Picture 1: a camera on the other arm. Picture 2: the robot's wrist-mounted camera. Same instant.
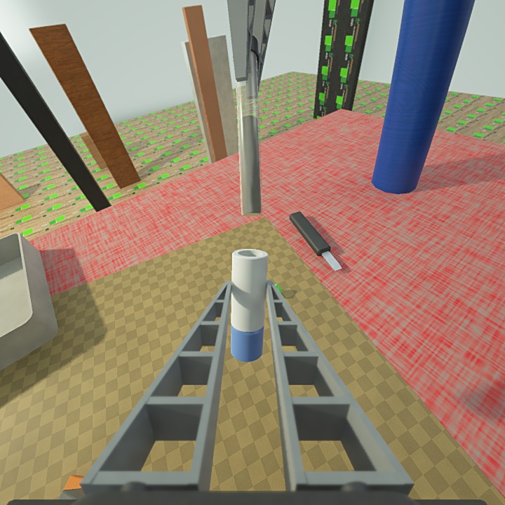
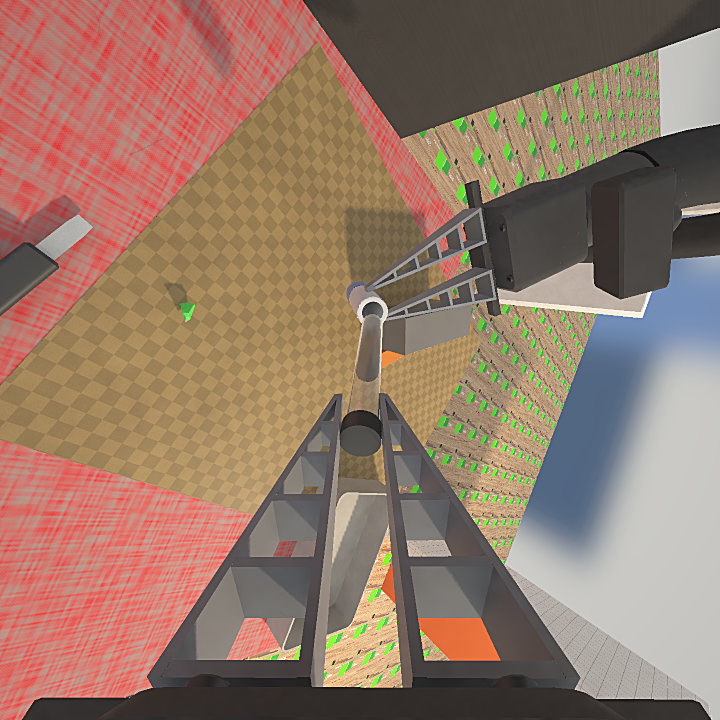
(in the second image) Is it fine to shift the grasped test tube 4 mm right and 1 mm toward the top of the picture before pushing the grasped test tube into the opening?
No. Swing the grasped test tube's tail end 13 degrees right and 9 degrees toward the top of the picture, pivoting on its tip. Then make that move, and push it straight in.
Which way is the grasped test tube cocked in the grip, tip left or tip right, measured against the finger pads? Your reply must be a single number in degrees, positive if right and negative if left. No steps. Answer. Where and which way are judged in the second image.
4
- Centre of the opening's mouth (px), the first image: (250, 253)
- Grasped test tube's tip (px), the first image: (252, 214)
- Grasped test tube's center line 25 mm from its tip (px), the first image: (250, 168)
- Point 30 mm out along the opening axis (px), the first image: (252, 196)
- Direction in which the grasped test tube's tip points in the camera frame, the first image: [0.04, 1.00, -0.01]
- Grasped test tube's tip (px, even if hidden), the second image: (372, 323)
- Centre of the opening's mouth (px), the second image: (372, 312)
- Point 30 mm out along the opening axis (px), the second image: (382, 325)
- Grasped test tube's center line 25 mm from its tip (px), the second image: (370, 344)
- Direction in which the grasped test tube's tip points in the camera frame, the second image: [0.08, -0.51, 0.86]
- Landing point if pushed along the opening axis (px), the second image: (366, 314)
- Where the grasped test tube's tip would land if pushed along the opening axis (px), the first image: (250, 251)
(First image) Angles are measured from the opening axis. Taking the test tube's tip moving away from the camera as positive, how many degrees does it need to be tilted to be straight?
15°
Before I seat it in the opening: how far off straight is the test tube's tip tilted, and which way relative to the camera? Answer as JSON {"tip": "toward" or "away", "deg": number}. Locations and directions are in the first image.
{"tip": "toward", "deg": 15}
